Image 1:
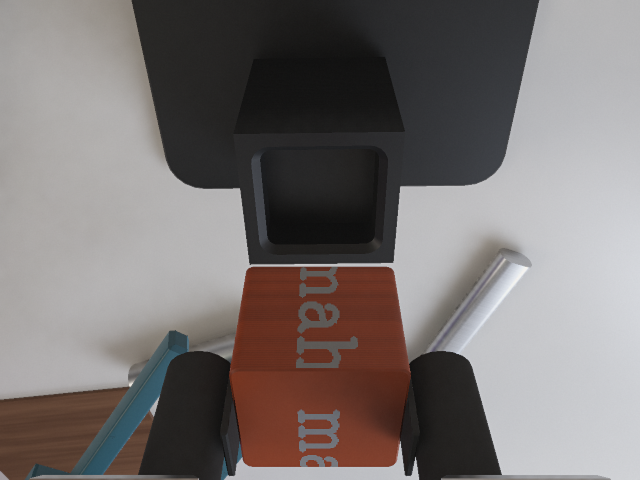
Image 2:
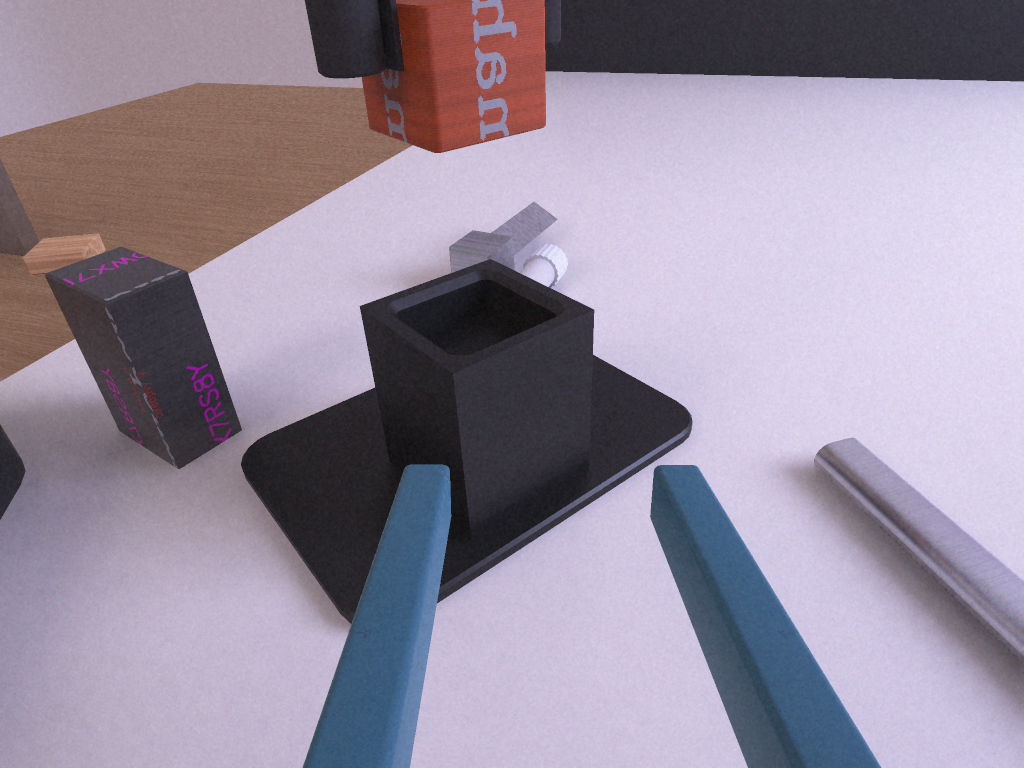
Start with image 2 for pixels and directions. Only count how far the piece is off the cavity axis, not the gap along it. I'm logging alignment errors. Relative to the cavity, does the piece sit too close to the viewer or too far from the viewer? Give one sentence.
It sits too far from the viewer.
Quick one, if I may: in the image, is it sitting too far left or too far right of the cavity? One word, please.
left
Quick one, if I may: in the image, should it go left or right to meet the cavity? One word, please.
right
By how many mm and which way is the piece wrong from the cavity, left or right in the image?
1 mm left
